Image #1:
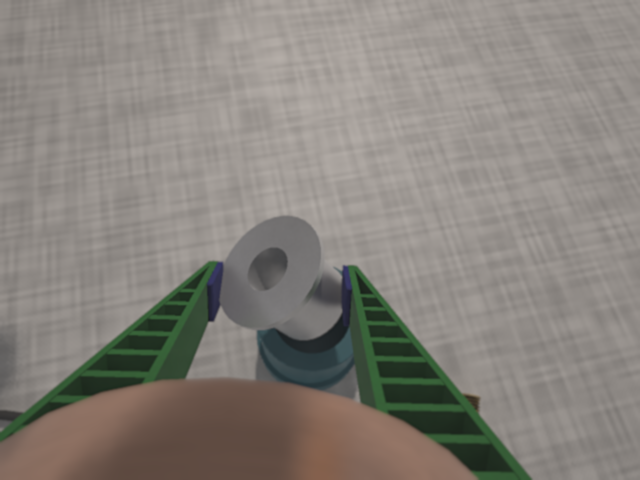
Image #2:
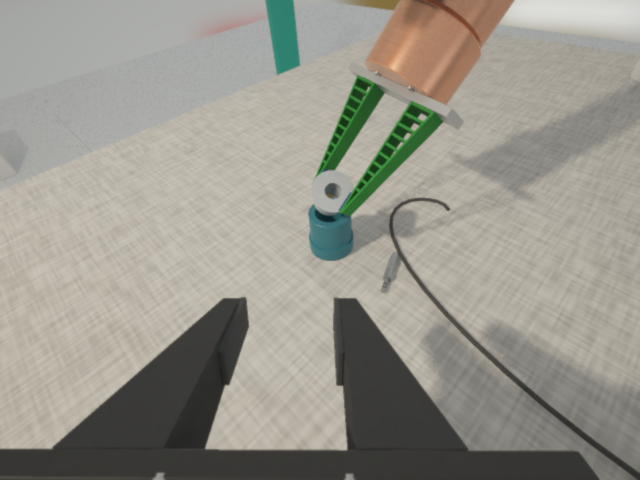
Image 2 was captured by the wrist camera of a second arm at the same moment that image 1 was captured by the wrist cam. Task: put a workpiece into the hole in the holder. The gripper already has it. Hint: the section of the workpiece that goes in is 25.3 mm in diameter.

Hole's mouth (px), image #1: x=312, y=314
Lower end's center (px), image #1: x=310, y=300
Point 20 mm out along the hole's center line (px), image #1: x=314, y=297
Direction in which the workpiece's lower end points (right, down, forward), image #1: [0.49, 0.47, 0.74]
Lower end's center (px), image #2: x=328, y=201
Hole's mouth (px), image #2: x=329, y=212
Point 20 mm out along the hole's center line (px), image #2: x=328, y=194
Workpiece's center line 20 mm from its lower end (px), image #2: x=332, y=192
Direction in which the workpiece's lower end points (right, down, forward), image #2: [-0.11, 0.21, 0.97]
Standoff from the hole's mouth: 14 mm
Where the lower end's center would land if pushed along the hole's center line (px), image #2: x=329, y=212
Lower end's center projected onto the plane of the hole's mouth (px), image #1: x=309, y=312
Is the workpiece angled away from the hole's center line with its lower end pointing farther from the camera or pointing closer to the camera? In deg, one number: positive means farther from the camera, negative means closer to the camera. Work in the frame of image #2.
31.6
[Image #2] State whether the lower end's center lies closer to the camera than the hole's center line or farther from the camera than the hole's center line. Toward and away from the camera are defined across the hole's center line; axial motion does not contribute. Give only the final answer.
Closer
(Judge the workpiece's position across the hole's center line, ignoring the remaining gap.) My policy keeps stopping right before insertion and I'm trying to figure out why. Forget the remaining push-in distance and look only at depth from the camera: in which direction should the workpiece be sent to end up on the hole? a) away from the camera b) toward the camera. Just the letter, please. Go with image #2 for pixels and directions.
a
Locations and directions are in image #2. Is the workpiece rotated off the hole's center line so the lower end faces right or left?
Left
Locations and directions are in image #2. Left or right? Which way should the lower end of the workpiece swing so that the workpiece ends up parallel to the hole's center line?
Right
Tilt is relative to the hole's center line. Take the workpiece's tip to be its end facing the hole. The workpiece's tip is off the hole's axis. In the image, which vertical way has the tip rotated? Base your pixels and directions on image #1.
Down
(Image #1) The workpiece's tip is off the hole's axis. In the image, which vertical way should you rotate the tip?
Up
